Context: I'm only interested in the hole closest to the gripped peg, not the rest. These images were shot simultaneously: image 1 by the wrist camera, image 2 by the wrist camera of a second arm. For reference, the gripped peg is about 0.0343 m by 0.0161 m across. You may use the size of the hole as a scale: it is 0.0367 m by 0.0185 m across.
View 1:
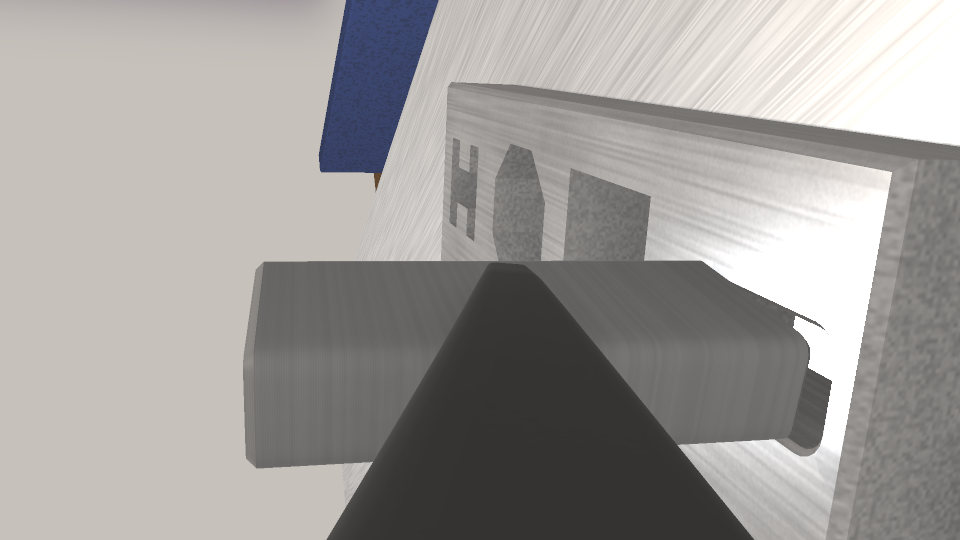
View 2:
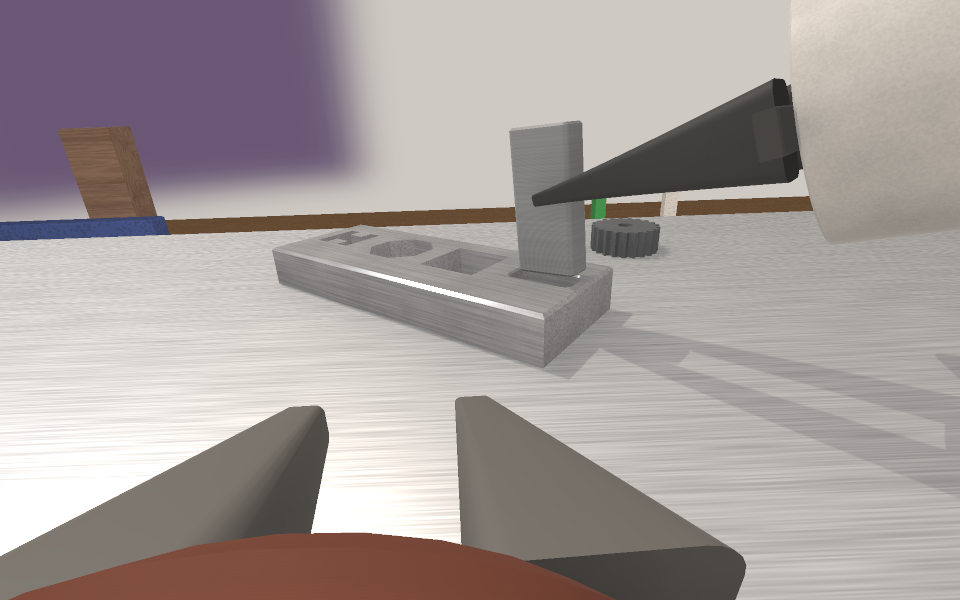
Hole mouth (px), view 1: (744, 353)
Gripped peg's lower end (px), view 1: (743, 341)
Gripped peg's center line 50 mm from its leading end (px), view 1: (423, 349)
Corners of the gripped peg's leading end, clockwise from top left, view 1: (703, 264), (813, 345), (792, 434), (690, 337)
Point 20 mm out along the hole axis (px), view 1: (632, 361)
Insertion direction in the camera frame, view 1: [0.95, -0.03, 0.30]
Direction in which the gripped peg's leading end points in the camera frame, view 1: [0.98, 0.00, 0.22]
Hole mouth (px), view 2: (544, 275)
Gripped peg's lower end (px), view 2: (552, 270)
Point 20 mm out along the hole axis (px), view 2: (545, 239)
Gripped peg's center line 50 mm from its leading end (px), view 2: (547, 174)
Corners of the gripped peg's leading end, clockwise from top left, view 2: (520, 270), (535, 264), (585, 270), (571, 277)
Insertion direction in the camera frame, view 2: [0.03, 0.92, 0.38]
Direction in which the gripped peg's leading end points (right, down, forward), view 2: [0.10, 0.94, 0.33]
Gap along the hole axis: 0.003 m
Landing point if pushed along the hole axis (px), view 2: (552, 275)
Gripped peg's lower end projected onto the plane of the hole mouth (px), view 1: (758, 340)
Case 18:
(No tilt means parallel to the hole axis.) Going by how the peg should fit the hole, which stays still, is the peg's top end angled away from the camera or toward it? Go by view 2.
The top end is angled 3 degrees away from the camera.
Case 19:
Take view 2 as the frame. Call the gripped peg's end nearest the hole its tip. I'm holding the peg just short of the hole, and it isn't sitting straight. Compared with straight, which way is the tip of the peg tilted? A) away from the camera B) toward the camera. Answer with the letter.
B
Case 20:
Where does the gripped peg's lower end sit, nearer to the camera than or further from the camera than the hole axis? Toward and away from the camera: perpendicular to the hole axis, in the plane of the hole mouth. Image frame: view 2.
Further
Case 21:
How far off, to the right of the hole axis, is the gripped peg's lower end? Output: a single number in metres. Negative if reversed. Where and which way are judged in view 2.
0.004
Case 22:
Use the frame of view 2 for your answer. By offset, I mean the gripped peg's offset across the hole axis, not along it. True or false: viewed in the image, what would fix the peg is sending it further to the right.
False
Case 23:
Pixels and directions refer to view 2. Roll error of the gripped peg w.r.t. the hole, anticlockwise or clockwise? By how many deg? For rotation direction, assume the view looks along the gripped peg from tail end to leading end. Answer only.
Clockwise, 5°
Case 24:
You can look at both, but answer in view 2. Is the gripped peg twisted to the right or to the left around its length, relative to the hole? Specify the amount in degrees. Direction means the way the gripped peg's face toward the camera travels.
Left, 5°
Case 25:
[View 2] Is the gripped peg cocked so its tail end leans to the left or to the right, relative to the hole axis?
Left
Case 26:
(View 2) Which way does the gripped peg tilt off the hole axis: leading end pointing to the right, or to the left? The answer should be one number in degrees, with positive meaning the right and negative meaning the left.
4
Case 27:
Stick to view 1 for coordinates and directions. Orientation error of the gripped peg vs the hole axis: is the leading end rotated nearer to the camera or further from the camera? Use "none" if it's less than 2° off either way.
Nearer
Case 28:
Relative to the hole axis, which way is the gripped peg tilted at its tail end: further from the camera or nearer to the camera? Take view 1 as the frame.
Further
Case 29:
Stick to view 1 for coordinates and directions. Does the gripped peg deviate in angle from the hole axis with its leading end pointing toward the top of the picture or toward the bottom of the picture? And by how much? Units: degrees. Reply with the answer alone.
Down, 2°
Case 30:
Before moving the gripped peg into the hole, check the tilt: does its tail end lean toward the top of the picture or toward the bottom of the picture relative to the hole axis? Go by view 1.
Up
